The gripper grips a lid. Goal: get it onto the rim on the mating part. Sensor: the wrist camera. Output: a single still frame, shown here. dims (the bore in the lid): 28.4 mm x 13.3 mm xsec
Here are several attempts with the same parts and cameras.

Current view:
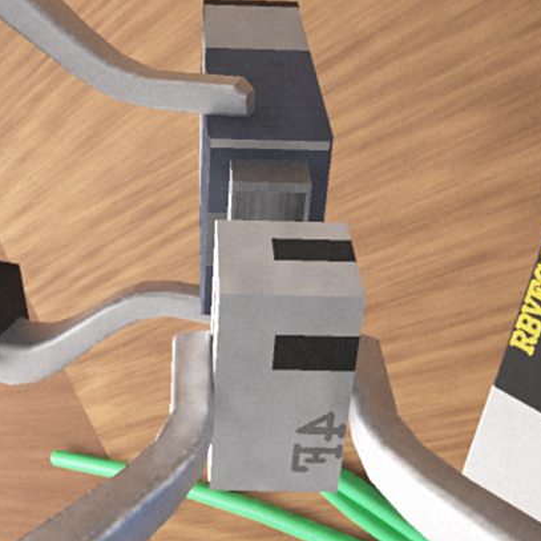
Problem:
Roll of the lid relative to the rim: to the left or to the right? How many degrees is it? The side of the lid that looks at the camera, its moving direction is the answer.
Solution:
0°
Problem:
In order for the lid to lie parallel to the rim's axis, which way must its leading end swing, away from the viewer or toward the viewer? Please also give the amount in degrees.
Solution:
0°
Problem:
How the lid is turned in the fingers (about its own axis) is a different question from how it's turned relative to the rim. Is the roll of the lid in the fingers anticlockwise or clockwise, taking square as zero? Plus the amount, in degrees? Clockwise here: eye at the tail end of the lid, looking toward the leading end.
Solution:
0°
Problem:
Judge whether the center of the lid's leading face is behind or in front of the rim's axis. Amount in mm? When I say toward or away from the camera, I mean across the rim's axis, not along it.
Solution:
0.0 mm
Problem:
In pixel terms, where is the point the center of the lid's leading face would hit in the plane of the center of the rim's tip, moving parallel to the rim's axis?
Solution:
(266, 258)
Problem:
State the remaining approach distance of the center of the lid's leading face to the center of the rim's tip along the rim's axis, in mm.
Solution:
16.9 mm

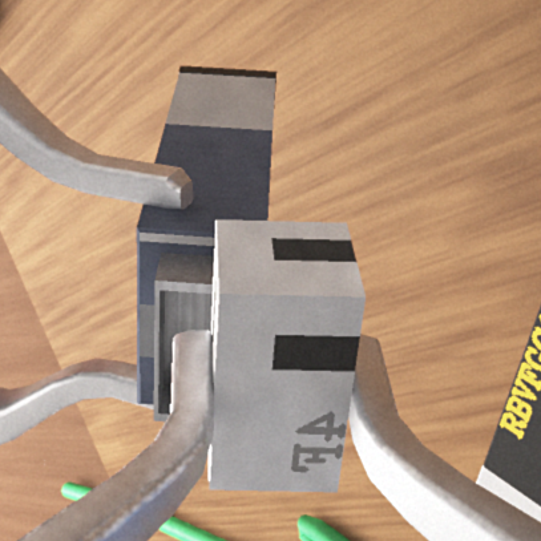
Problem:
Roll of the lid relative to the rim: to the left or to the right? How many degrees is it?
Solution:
0°
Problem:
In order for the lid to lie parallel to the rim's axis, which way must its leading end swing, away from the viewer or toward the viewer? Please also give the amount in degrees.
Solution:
0°
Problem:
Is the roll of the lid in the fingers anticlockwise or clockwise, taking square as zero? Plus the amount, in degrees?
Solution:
0°
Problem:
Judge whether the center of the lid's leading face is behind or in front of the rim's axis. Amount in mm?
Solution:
in front, 10.8 mm
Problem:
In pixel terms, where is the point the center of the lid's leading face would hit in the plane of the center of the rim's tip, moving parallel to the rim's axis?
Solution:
(273, 307)
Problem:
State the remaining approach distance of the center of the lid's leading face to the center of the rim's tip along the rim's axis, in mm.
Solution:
2.9 mm
